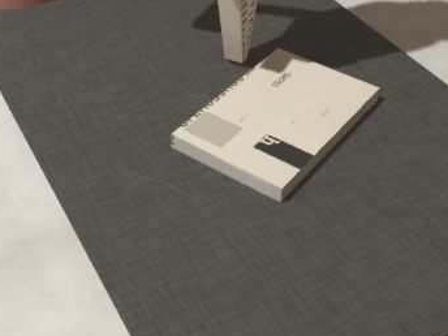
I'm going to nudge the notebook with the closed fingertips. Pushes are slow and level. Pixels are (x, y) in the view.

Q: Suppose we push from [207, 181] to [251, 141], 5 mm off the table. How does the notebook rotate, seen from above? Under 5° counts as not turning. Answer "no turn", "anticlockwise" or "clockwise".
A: no turn
